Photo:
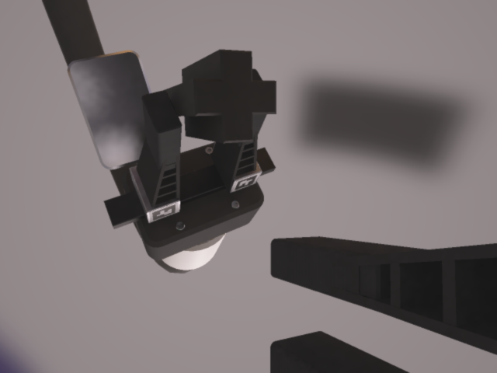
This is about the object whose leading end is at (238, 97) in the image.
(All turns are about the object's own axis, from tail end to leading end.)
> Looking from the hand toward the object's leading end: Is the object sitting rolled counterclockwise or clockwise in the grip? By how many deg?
Counterclockwise, 13 degrees

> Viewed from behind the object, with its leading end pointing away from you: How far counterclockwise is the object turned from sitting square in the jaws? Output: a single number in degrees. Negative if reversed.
+13

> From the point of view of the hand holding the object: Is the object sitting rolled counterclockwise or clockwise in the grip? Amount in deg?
Counterclockwise, 13 degrees
